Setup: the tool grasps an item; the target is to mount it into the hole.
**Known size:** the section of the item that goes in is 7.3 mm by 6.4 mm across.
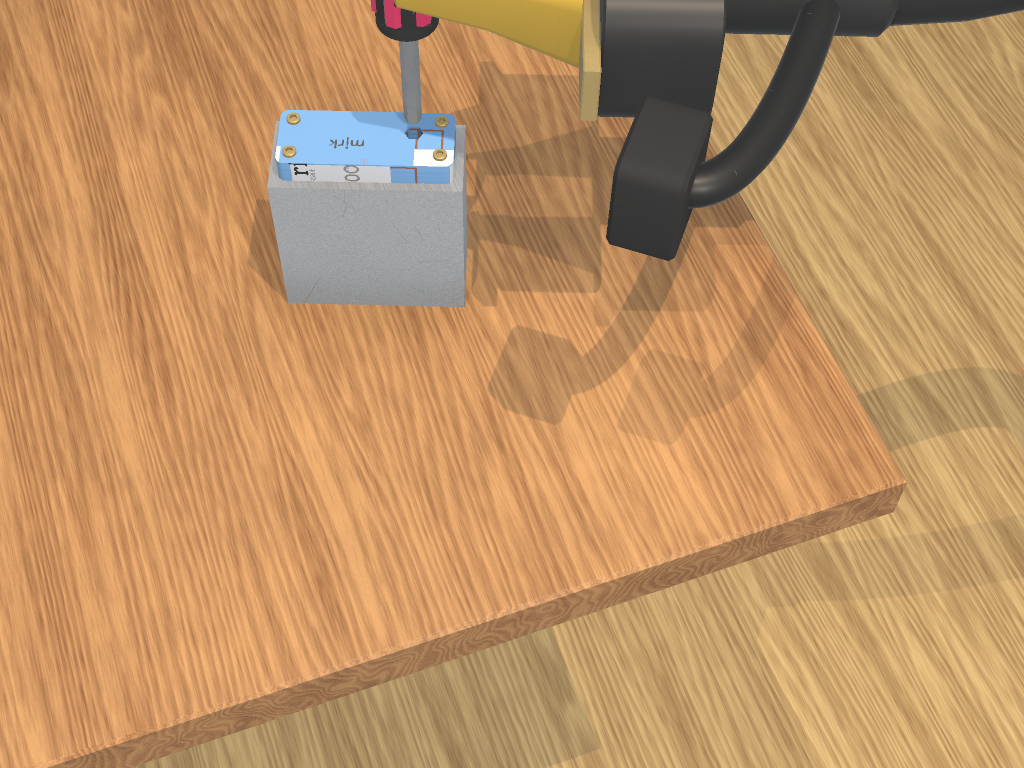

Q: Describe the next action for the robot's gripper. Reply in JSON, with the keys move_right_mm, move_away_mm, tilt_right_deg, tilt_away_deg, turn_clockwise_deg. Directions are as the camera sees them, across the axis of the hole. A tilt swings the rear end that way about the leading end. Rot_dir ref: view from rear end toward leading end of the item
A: {"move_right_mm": 0.0, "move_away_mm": 0.0, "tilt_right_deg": 0, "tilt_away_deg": 0, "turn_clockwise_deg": 0}

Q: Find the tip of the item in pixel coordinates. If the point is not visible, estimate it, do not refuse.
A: (413, 118)

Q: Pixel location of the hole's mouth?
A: (413, 133)

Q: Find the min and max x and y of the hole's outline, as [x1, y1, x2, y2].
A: [404, 126, 422, 139]

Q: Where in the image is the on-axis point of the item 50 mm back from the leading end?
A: (407, 25)

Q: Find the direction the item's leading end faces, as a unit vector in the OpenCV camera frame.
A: [-0.01, 0.55, 0.84]

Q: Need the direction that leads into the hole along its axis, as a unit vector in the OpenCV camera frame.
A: [-0.01, 0.55, 0.84]

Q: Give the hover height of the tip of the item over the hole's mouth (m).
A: 0.0083 m

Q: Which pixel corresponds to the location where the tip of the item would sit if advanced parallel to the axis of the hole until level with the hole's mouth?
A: (413, 132)

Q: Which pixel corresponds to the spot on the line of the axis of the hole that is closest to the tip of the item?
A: (413, 118)

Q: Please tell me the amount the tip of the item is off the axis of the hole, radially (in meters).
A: 0.0000 m
